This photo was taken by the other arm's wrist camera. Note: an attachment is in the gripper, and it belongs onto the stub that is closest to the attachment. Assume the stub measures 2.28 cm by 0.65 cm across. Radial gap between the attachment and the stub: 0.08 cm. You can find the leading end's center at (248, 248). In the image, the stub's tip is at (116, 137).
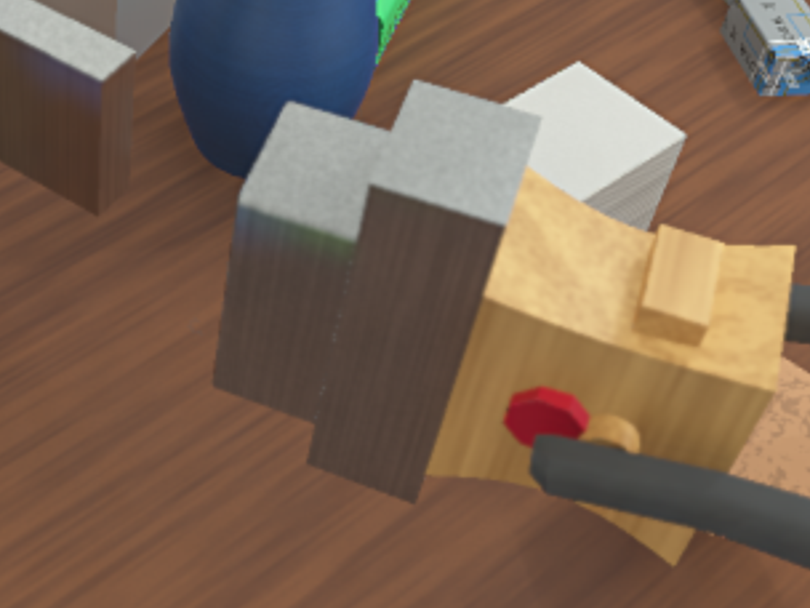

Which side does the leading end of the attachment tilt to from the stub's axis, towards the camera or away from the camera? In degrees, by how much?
Towards, 9°
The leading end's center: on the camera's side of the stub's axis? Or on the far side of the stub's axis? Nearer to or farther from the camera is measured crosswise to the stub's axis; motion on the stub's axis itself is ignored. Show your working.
Leading end at (248, 248), stub at (116, 137)
Gap along the axis ≈ 19.0 mm
Pushed straight on, it lands at (119, 178)
Its miss has a component of 22.9 px away from the camera
Scale that way ≈ 3.32 px/mm
Offset = 22.9 / 3.32 = 6.9 mm
Answer: Far side
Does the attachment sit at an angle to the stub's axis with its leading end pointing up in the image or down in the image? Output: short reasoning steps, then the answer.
Leading end at (248, 248)
50 mm back along its center line: (681, 393)
If it were straight, that would be at (652, 469)
The difference has a component of 81.5 px up in the image
At about 9.37 px/mm, that's 81.5 / 9.37 = 8.7 mm
Its tail end leans asin(8.7 / 50) = 10° that way, so its leading end points down in the image
Answer: Down
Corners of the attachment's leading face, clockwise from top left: (289, 96), (258, 290), (210, 391), (236, 197)
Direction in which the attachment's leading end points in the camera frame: [-0.91, -0.30, 0.29]
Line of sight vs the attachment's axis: 81°
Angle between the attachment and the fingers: 12°
